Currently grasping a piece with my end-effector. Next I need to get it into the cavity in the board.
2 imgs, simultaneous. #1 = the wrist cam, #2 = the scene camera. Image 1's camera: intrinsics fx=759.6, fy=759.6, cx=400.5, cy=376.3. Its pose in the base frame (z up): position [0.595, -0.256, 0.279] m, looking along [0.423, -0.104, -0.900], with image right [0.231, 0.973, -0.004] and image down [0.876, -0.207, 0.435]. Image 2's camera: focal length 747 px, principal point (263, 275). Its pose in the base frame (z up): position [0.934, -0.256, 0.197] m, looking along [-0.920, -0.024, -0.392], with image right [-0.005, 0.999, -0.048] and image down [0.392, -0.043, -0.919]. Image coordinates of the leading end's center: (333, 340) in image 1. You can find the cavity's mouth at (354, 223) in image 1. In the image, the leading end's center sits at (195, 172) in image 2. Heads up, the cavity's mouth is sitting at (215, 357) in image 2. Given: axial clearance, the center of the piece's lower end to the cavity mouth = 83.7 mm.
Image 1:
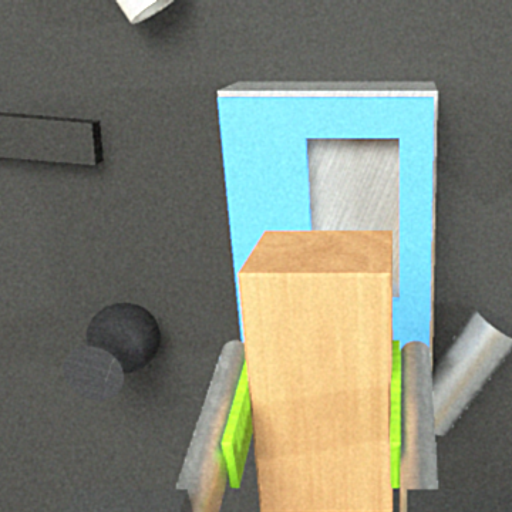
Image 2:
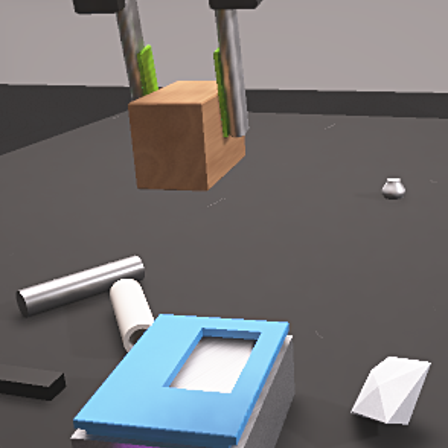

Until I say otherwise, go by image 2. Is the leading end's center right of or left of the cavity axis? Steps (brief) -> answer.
Leading end at (195, 172), cavity at (215, 357)
Gap along the axis ≈ 83.7 mm
Pushed straight in, it lands at (211, 363)
Its miss has a component of 3.8 px left
Scale that way ≈ 2.34 px/mm
Offset = 3.8 / 2.34 = 1.6 mm
So: left
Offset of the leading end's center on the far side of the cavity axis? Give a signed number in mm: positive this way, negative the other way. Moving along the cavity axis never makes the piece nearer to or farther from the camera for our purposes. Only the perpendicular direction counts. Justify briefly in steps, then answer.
Image 2: leading end at (195, 172), cavity at (215, 357)
Image 1: leading end at (333, 340), cavity at (354, 223)
Let g be the gap along the axis, d the offset away from image 2's camera, and s the offset to the right in image 2
s ≈ -1.6 mm
In image 2 it looks 70.9 mm out along the axis: 0.87 g + 0.49 d = 70.9
In image 1 it looks 26.0 mm out along the axis: 0.26 g - 0.8 d - 0.54 s = 26.0
Solving: g = 83.8 mm, d = -4.2 mm
So: -4.2
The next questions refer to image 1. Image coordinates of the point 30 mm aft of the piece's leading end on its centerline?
(320, 402)
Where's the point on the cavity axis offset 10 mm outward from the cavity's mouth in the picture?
(352, 231)
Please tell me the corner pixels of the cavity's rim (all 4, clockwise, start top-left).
(304, 138), (399, 138), (399, 301), (313, 301)
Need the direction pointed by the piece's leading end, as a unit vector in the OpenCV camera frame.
[0.00, -0.43, 0.90]
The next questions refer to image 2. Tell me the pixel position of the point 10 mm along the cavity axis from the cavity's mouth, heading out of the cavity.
(213, 337)
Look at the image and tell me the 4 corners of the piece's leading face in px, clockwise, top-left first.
(139, 189), (184, 156), (243, 156), (207, 191)
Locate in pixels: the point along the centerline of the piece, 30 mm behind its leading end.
(188, 92)
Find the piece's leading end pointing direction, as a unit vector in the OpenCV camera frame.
[0.04, 0.92, 0.39]
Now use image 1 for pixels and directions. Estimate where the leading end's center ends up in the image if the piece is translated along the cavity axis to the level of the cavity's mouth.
(355, 238)
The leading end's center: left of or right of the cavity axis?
right
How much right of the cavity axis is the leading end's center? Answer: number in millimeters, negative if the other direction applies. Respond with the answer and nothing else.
1.2
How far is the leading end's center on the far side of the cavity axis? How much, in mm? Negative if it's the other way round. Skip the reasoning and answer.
4.8
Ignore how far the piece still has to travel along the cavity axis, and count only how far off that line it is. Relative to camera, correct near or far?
Near
